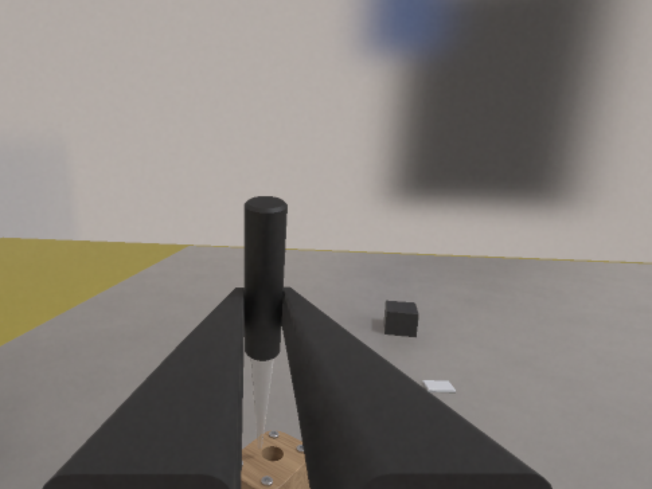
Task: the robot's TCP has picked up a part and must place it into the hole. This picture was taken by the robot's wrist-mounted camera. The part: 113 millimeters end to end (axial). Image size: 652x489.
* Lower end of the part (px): (259, 447)
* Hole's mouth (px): (272, 453)
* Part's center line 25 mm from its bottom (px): (260, 407)
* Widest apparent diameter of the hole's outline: 22 px
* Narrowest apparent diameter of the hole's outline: 15 px
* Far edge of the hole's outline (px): (272, 446)
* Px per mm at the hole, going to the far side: 1.5
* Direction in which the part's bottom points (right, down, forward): [0.00, 0.87, 0.50]
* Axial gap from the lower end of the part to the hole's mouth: 5.7 mm
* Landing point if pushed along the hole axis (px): (259, 458)

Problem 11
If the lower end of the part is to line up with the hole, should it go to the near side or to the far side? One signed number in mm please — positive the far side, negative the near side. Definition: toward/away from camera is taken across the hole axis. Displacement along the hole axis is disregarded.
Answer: 3.4

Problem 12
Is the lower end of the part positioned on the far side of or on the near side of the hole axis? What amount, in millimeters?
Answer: 3.4 mm to the near side

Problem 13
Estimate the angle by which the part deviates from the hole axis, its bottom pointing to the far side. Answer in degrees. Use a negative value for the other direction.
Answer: 14

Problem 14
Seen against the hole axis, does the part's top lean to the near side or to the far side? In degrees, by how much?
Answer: 14 deg to the near side
